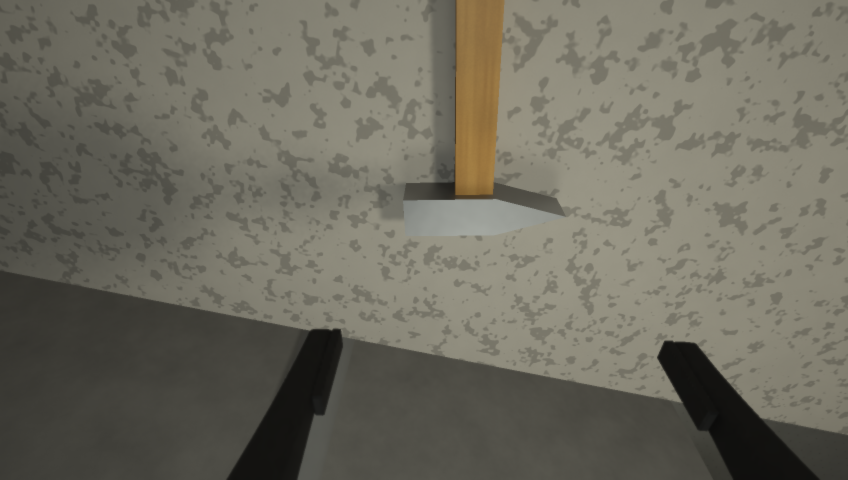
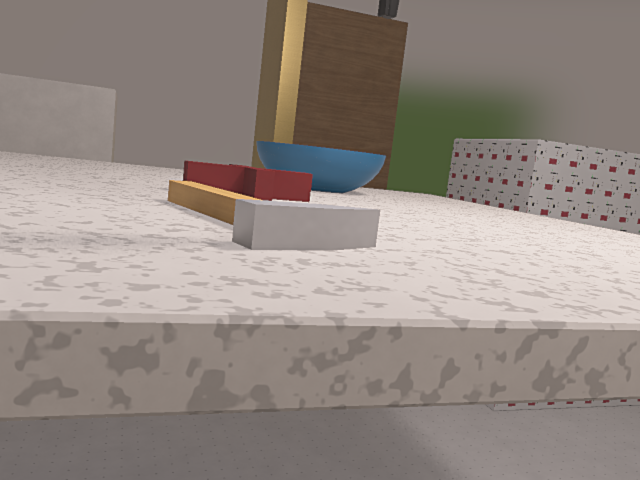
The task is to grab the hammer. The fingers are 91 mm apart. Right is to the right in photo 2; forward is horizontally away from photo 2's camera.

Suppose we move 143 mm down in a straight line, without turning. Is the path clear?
No
